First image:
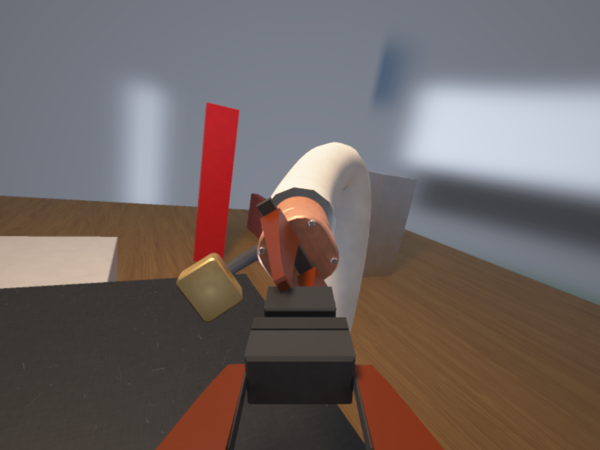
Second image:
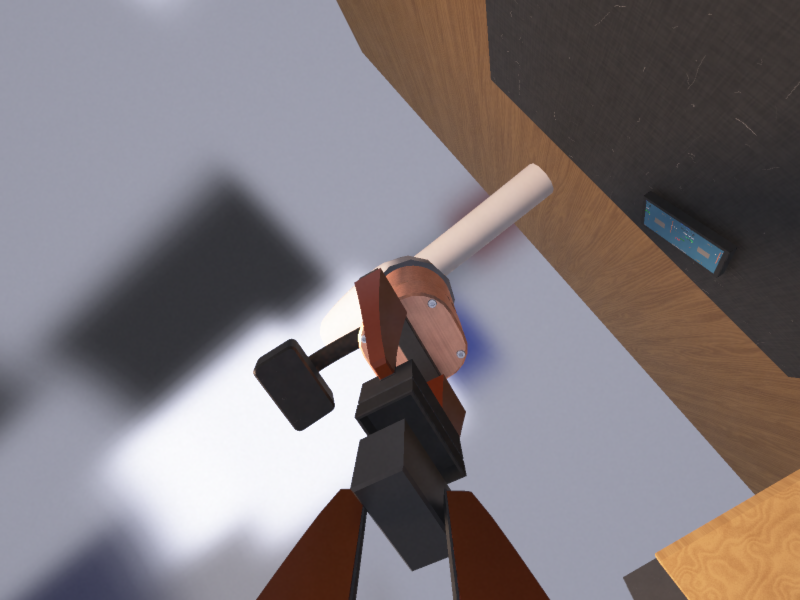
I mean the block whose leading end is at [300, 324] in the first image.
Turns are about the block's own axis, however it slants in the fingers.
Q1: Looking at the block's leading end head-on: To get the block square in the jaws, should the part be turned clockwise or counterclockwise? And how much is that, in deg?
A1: counterclockwise, 30°
